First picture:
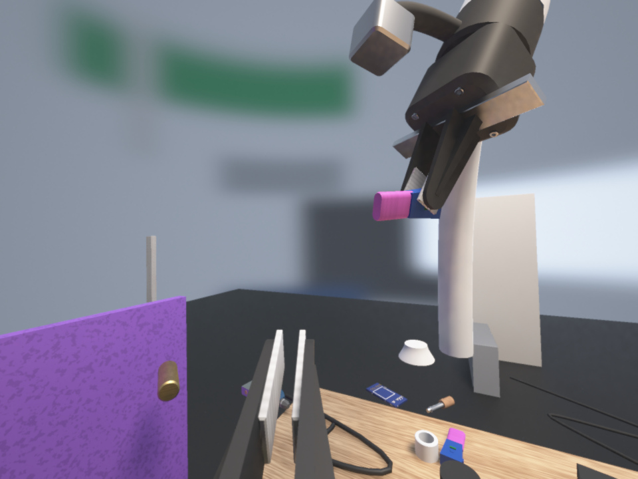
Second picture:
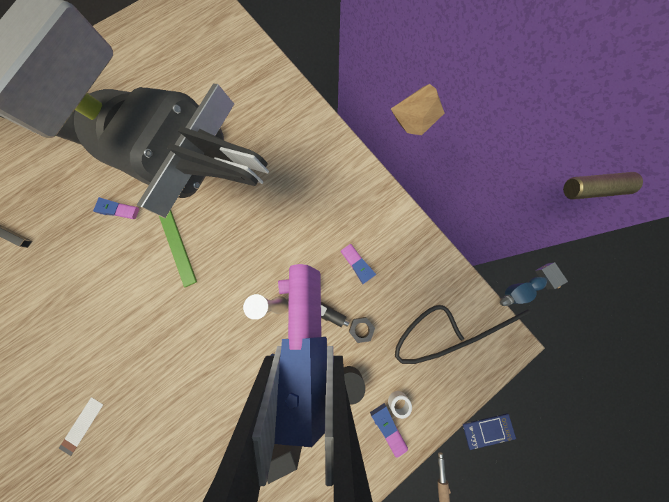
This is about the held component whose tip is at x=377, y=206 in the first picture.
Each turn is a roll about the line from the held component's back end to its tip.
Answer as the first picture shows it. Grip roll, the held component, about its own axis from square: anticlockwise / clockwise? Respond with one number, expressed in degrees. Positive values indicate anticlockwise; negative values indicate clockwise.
-17
